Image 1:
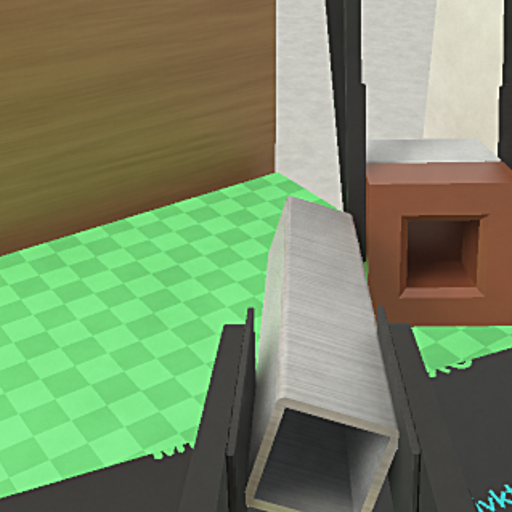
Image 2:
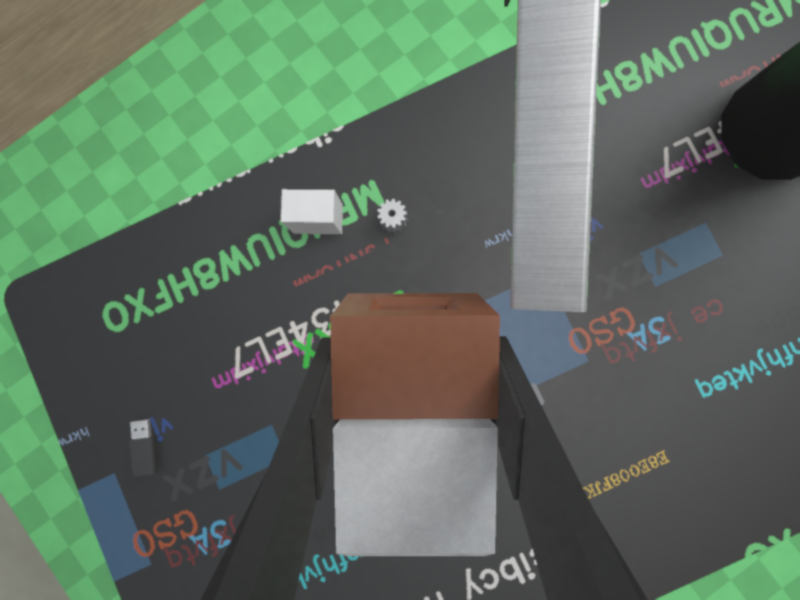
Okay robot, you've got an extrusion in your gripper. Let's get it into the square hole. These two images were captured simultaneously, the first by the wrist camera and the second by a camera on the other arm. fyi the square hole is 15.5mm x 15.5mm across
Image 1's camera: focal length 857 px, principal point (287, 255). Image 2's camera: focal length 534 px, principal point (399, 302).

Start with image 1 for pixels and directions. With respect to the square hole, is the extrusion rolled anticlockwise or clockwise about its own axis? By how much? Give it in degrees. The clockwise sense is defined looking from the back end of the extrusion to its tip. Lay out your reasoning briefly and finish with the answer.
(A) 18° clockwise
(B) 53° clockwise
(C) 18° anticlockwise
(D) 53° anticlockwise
Across its tip, its midline runs from (277, 226) to (343, 246)
Matched to the square hole, that would run from (275, 237) to (344, 236)
So it's rolled about 18° clockwise
So: A
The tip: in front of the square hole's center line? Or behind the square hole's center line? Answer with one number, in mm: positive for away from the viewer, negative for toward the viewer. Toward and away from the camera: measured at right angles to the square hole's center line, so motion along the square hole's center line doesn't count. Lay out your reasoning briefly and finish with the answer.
Image 1: tip at (310, 236), square hole at (443, 257)
Image 2: tip at (549, 305), square hole at (413, 302)
Let g be the gap along the axis, d the offset away from image 1's camera, and s the offset to the right in image 1
s ≈ -26.6 mm
In image 1 it looks -16.7 mm out along the axis: 0.35 g + 0.92 d + 0.18 s = -16.7
In image 2 it looks -0.5 mm out along the axis: 0.99 g + 0.14 d - 0.04 s = -0.5
Solving: g = 0.3 mm, d = -13.0 mm
So: -13.0
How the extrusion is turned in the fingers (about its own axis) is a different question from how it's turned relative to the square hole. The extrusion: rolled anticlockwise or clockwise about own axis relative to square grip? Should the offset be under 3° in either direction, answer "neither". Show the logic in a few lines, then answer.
Across its tip, its midline runs from (277, 226) to (343, 246)
Square in the fingers, that would run from (275, 237) to (344, 236)
So it's rolled about 18° clockwise
So: Clockwise
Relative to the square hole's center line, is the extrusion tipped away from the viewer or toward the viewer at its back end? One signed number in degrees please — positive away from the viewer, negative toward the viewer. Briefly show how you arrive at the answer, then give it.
If it were straight, the extrusion would be seen about 17° from end-on
It's seen about 17° from end-on
Its back end leans 17 - 17 = 0°
So: 0
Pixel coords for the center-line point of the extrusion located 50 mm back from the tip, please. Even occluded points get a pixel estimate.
(314, 327)
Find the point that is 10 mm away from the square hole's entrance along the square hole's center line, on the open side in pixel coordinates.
(451, 272)
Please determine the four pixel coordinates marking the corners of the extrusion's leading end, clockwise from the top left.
(287, 194), (354, 215), (332, 277), (267, 258)
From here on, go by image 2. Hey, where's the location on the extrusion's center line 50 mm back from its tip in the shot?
(558, 58)
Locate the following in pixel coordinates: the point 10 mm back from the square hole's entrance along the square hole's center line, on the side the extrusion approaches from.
(413, 258)
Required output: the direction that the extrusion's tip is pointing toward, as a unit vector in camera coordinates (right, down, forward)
[0.01, 0.99, 0.15]
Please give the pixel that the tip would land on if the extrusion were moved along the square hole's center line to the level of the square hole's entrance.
(549, 305)
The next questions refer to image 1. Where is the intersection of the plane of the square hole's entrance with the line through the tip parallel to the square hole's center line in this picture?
(310, 236)
